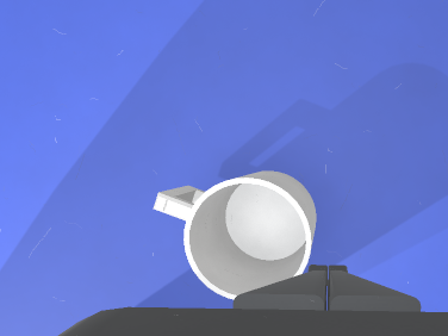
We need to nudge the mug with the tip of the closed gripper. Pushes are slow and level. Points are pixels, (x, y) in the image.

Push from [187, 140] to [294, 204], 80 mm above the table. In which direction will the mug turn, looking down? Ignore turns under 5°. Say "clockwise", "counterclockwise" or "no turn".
clockwise
